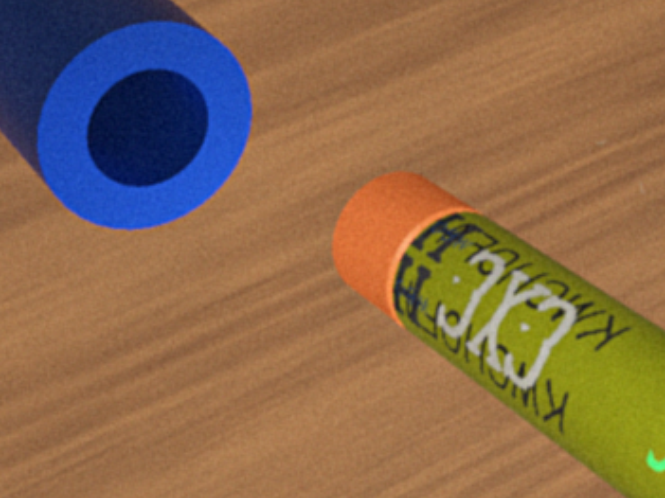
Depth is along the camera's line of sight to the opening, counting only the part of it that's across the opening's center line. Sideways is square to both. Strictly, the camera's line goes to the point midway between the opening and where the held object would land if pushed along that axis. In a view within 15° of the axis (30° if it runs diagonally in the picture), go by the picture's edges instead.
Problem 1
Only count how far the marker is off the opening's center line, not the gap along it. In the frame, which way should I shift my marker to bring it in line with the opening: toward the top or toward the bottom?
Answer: bottom
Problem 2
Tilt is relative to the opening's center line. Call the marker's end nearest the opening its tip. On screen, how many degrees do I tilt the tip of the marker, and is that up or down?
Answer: 4°, up
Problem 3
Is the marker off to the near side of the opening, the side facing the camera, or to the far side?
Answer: far
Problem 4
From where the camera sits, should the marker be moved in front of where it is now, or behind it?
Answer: in front
